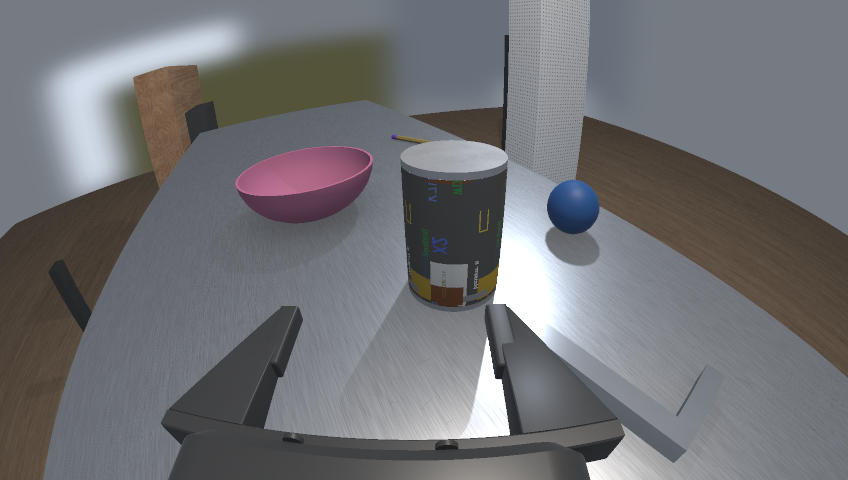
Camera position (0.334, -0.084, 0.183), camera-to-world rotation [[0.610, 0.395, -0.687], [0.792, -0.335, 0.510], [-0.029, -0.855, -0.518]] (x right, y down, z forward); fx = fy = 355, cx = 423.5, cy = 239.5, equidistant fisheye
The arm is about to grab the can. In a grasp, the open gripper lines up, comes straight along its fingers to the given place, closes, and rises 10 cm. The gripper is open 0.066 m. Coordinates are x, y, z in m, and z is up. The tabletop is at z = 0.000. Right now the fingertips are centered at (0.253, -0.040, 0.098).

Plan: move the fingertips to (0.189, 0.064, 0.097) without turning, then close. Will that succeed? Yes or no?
No
